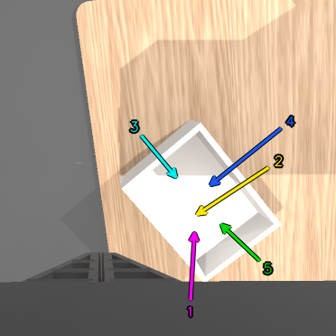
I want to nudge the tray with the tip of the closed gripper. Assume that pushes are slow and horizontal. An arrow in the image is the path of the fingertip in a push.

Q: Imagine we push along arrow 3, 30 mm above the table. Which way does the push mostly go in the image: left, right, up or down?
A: down

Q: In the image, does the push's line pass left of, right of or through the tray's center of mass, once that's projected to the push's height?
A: Through it

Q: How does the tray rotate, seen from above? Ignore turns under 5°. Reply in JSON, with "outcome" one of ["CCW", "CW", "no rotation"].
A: {"outcome": "no rotation"}
